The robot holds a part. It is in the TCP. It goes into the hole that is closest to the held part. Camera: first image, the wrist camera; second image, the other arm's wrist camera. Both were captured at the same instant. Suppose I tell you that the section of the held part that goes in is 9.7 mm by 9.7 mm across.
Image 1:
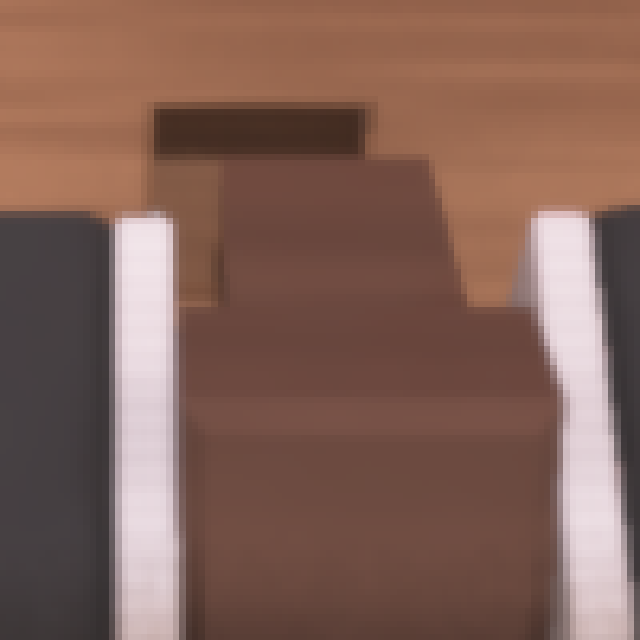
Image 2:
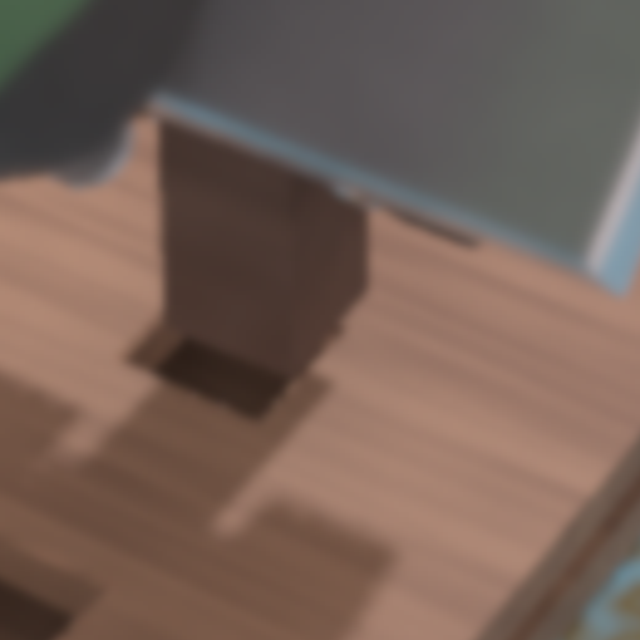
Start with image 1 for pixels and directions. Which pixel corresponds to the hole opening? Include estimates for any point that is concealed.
(257, 209)
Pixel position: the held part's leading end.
(322, 253)
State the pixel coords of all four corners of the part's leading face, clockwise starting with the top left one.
(221, 157), (428, 157), (421, 346), (220, 346)
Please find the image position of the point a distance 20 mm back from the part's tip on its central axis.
(347, 435)
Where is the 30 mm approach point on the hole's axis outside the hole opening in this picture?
(298, 459)
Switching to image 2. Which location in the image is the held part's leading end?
(266, 309)
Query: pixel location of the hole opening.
(231, 342)
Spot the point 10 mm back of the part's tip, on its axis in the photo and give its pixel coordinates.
(264, 192)
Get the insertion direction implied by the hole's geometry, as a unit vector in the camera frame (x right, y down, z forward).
[0.03, 0.80, 0.60]
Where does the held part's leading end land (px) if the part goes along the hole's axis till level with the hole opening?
(264, 364)
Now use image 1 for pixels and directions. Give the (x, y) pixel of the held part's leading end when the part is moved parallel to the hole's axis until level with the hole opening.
(315, 221)
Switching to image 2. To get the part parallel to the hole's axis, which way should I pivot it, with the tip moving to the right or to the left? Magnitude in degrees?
2° left
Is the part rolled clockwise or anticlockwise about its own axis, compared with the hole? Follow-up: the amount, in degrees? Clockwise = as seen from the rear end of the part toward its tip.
1° anticlockwise
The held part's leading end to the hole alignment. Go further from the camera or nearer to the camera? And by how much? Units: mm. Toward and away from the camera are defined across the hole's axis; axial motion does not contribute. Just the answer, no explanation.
2 mm further
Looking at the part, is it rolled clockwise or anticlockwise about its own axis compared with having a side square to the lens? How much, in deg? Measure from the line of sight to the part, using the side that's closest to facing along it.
31° clockwise
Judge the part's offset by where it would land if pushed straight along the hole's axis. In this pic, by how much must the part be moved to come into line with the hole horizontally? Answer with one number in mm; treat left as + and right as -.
+2 mm
